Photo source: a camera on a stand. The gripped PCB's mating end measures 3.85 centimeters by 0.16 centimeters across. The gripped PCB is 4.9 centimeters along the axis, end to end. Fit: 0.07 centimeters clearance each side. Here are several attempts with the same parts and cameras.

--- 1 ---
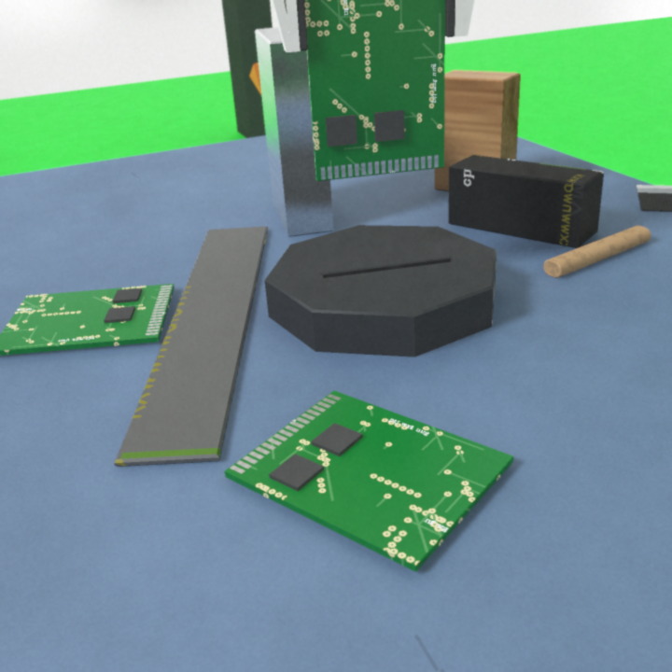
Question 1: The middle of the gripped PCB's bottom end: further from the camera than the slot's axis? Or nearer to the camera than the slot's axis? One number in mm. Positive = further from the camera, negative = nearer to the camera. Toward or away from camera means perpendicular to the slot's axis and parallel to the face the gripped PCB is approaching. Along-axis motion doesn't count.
8

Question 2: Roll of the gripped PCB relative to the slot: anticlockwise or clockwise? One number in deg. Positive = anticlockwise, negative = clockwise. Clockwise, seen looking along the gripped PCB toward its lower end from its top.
0

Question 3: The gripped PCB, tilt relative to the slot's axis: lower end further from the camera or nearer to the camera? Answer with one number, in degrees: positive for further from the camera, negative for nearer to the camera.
-1

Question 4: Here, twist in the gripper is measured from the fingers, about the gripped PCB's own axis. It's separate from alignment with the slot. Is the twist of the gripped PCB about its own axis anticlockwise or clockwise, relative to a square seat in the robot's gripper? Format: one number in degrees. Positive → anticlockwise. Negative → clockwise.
0

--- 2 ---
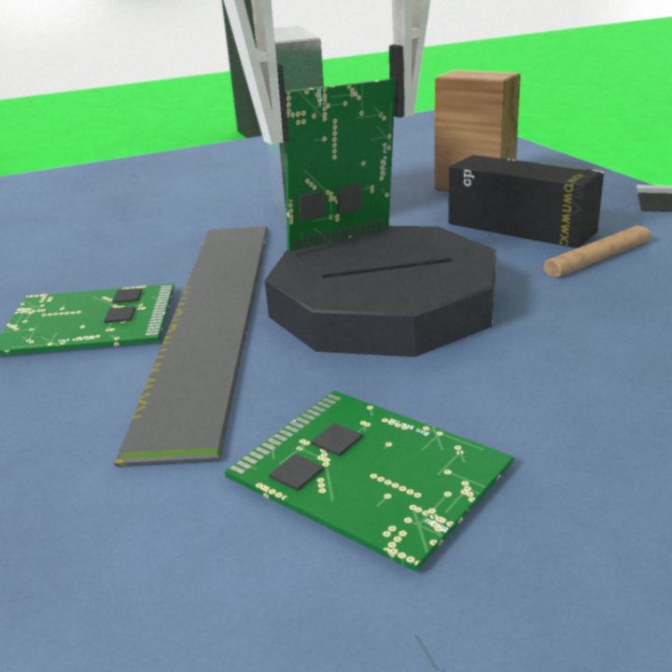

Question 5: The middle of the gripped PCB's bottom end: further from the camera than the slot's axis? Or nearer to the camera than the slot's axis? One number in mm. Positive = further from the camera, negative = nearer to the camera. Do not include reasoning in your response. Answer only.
23

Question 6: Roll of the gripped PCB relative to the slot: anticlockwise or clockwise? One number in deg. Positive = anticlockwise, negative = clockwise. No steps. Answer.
22

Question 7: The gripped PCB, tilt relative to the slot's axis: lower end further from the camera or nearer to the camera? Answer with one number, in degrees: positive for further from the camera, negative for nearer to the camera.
1

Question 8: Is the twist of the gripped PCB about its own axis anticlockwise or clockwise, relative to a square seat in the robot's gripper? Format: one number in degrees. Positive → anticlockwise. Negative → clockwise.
1

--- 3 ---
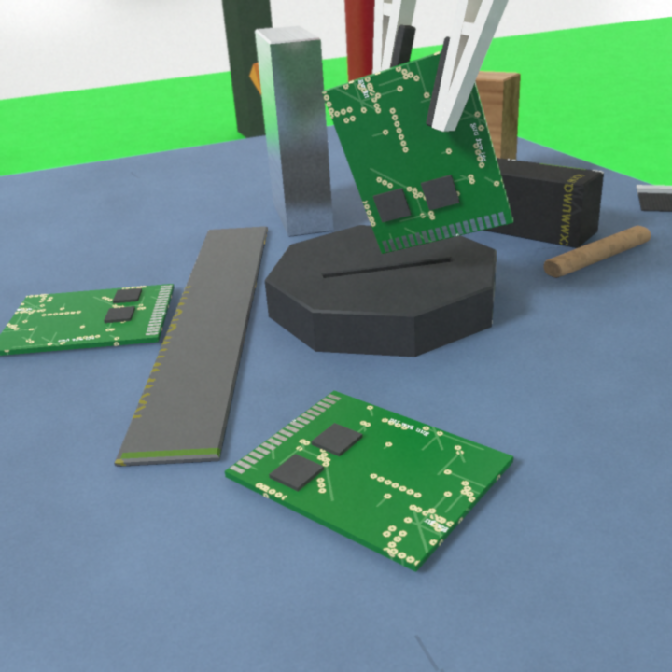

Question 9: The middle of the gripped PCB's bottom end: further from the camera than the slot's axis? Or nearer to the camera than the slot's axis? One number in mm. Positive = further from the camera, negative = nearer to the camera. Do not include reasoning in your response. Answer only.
-8

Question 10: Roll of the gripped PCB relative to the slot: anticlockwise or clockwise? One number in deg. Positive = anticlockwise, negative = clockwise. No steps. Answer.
-24

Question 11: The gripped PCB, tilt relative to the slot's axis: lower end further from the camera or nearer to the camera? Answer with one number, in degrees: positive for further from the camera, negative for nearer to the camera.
2

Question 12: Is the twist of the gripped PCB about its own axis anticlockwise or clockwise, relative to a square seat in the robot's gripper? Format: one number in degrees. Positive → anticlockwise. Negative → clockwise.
33

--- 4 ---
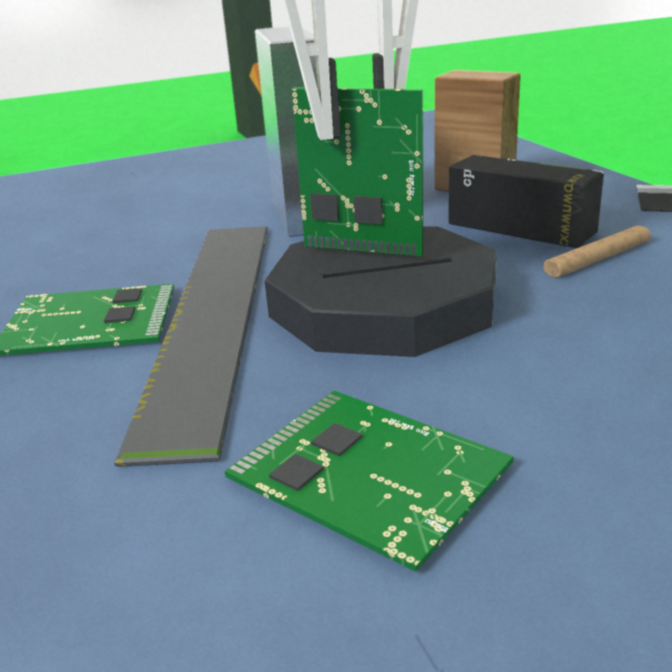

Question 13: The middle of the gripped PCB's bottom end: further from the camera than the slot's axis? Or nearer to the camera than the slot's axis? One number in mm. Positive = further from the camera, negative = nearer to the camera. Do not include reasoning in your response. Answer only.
10

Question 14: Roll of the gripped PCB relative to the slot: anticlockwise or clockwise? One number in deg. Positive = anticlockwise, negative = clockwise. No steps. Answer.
-30

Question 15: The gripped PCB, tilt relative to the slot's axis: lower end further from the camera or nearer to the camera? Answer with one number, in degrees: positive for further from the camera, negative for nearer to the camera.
1

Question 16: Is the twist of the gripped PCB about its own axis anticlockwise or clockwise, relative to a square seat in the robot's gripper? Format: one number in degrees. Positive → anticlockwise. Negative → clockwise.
-30

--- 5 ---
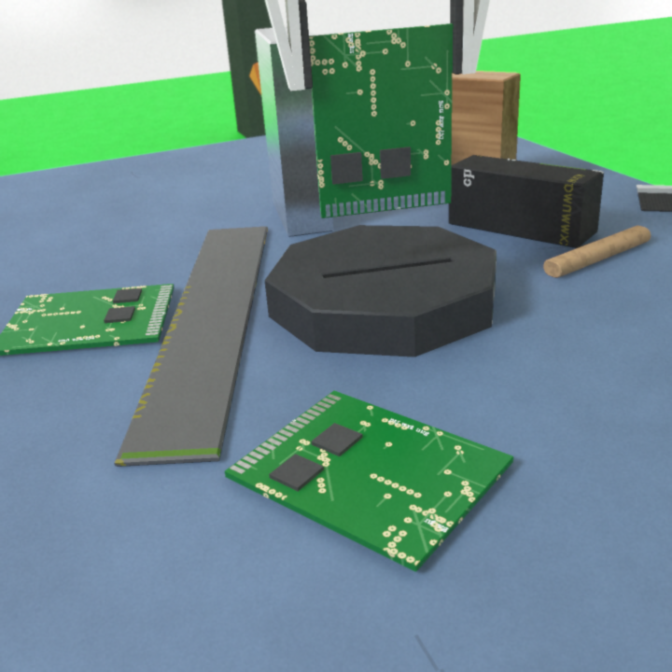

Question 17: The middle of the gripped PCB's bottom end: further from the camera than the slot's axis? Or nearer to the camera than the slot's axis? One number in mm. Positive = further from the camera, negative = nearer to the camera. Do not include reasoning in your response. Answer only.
0

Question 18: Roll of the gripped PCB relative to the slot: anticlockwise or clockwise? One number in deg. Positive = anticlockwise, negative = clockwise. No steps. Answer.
0

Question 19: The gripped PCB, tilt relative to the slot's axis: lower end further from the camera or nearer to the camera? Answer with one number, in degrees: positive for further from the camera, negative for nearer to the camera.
0

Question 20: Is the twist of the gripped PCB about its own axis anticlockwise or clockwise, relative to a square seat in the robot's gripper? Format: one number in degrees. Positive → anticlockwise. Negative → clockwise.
0

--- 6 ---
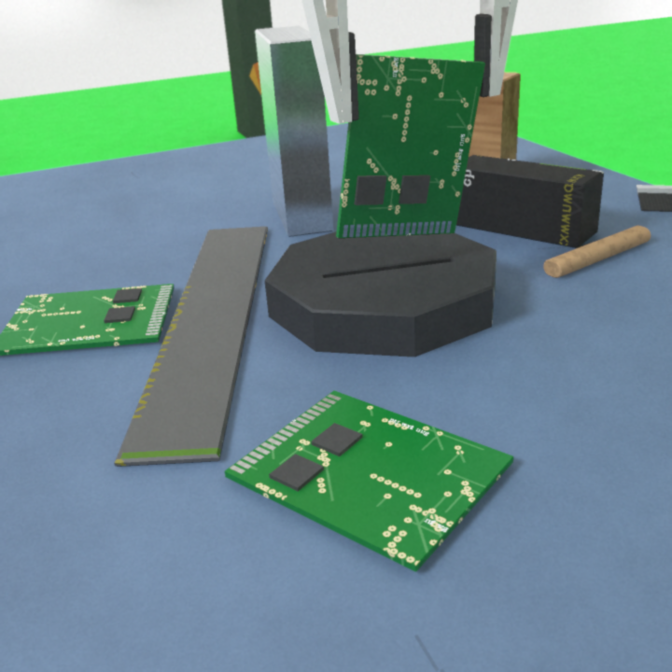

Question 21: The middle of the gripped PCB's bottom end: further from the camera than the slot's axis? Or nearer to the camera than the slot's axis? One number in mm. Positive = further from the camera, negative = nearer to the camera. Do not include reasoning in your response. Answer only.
-2

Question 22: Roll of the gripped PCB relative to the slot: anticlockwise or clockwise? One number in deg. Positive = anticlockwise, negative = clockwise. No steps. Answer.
13

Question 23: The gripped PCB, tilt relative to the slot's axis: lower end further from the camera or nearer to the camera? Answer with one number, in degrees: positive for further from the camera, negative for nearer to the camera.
-2

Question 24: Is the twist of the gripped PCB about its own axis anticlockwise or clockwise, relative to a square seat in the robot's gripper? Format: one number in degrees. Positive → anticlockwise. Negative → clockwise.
-4

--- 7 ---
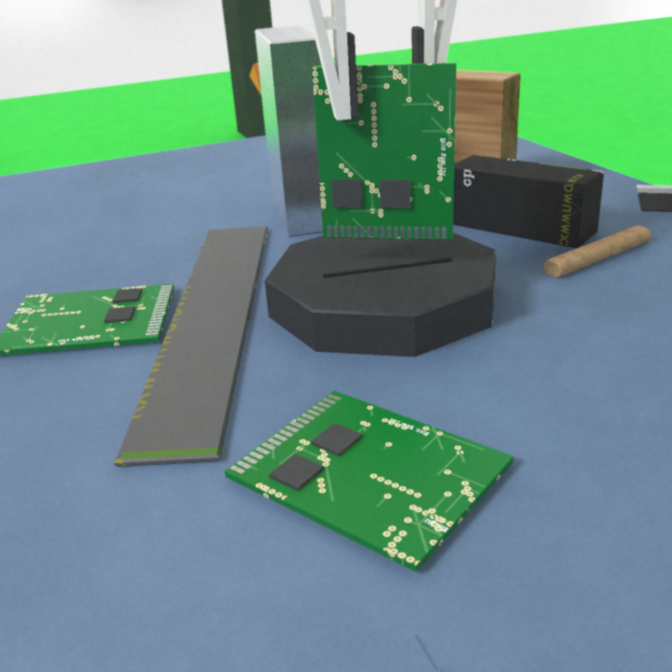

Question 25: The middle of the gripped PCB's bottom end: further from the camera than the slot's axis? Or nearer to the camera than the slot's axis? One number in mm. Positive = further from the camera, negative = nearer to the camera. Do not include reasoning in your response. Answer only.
0

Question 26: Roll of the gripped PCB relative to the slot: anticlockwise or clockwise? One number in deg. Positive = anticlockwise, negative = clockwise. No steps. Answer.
-21

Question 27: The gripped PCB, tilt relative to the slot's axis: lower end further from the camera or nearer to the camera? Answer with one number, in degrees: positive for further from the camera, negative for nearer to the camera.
0

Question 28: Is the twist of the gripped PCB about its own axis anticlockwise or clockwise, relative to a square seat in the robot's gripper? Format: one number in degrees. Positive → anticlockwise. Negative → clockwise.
-21

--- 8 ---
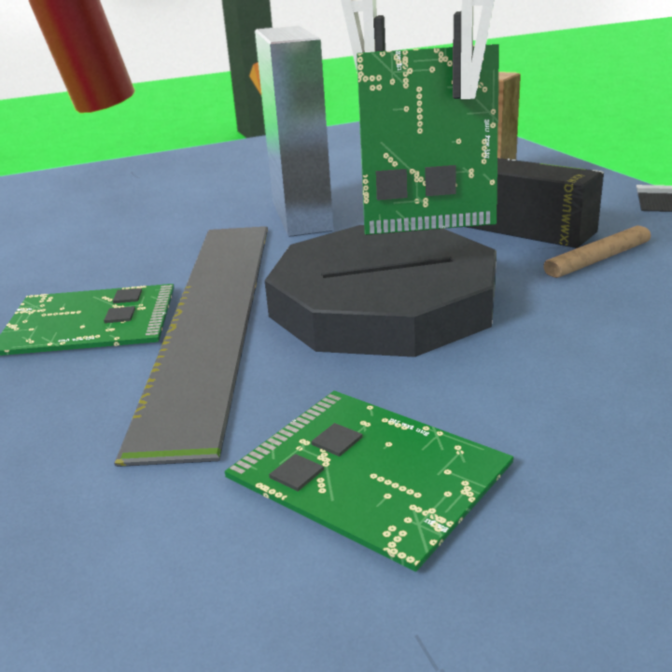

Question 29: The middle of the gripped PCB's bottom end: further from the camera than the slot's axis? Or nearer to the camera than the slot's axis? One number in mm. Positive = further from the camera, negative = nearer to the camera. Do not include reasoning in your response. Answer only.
-2

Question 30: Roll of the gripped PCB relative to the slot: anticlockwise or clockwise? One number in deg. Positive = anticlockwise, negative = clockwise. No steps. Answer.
-4

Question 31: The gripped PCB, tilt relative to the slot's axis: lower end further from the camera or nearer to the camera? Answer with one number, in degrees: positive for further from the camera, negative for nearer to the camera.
-7

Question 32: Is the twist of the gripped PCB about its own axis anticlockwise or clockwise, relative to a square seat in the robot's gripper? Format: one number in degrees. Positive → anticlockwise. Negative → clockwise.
19
